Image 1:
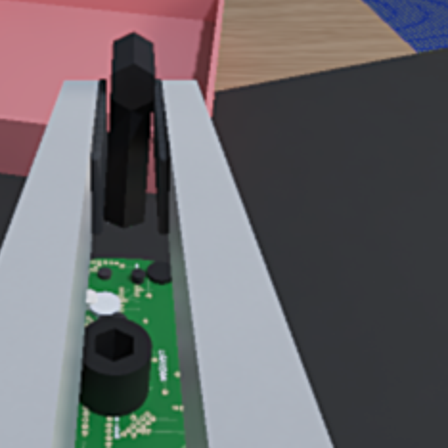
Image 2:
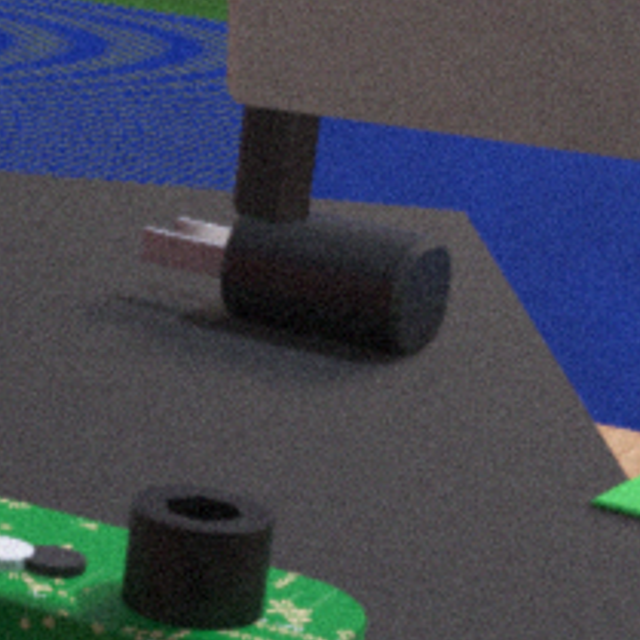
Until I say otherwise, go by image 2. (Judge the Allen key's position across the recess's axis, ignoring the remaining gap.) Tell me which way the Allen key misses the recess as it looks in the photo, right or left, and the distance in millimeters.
Right, 3.6 millimeters
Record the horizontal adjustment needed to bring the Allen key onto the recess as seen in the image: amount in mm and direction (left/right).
3.6 mm left
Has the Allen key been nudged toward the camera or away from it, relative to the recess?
Toward it
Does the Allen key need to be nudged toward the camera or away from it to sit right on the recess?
Away from it
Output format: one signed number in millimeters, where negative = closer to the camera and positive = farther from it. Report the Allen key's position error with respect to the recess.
-1.2
